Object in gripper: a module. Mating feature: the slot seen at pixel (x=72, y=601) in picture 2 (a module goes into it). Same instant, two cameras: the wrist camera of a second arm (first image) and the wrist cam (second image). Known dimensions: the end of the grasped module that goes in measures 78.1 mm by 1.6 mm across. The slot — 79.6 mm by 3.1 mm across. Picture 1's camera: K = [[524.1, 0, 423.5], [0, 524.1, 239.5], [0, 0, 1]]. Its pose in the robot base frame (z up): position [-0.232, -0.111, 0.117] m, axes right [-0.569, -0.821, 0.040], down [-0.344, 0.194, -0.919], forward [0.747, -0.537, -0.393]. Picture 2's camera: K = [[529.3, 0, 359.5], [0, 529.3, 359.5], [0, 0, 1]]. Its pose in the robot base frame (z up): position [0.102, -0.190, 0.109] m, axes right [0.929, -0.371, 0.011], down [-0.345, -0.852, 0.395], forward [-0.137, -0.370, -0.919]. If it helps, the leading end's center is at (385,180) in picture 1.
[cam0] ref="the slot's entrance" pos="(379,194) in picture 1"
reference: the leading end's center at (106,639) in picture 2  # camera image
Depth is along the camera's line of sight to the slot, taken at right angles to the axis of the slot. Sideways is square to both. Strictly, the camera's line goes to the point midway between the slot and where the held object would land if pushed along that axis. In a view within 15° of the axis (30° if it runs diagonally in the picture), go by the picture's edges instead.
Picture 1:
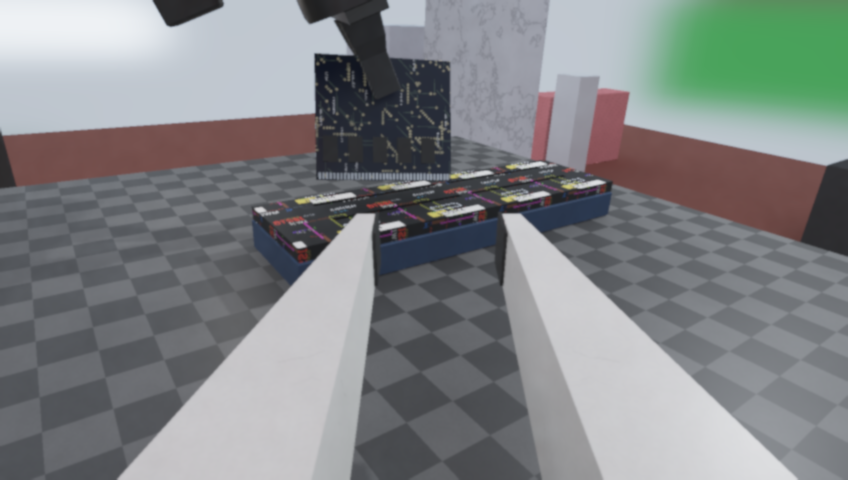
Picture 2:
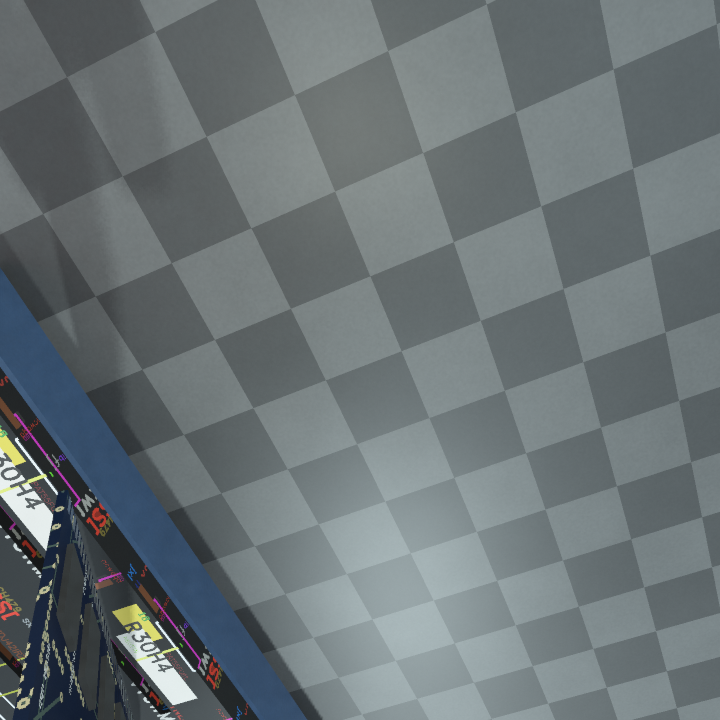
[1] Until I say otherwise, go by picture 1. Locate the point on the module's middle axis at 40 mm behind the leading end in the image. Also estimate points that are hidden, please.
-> (384,110)
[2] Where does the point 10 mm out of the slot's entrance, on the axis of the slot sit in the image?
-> (379,177)
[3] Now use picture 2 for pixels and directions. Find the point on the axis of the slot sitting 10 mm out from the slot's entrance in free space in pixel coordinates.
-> (47,642)
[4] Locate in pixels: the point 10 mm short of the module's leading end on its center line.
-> (104,682)
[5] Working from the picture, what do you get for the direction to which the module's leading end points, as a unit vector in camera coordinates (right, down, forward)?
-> [-0.36, -0.40, 0.84]
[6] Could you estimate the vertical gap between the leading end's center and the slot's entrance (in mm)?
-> 5 mm
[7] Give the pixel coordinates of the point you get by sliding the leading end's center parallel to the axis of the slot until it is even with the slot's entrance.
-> (116,617)
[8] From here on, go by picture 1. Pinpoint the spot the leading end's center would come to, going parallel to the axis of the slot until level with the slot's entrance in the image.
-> (385,189)
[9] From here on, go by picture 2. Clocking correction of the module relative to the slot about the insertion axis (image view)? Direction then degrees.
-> CCW 22 deg
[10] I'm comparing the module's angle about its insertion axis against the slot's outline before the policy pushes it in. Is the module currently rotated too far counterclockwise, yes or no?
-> No.
